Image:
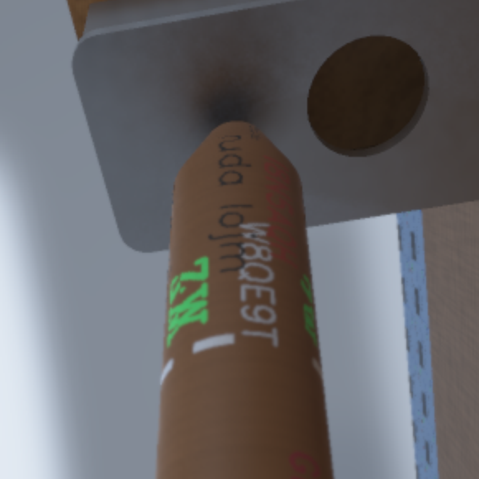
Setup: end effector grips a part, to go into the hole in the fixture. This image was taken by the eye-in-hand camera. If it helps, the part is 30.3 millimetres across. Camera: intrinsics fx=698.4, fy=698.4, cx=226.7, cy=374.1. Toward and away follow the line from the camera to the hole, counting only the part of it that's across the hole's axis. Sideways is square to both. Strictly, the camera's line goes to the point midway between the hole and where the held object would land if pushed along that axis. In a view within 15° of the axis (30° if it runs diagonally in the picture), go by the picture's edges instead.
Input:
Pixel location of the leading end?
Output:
[236, 149]
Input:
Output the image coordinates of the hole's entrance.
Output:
[367, 99]
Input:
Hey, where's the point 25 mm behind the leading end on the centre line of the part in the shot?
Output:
[238, 215]
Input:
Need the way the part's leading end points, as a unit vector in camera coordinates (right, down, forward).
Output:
[-0.01, -0.80, 0.60]
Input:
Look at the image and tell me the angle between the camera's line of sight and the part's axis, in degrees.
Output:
35
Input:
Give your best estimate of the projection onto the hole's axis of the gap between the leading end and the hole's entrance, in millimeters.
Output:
10.1
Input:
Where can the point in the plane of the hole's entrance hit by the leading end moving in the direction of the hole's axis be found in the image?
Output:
[233, 131]
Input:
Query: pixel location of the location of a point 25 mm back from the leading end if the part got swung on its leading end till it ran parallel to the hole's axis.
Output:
[245, 200]
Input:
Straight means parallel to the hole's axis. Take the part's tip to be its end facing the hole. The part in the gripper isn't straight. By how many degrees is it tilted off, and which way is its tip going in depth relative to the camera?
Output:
7°, tip toward the camera
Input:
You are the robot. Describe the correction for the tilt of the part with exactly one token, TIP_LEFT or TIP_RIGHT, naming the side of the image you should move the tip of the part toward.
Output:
TIP_LEFT
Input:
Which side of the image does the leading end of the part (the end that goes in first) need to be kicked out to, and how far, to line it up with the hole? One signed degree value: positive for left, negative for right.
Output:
7°
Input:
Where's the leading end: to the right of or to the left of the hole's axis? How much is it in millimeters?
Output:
34.6 mm left
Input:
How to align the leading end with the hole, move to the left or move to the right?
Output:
Right
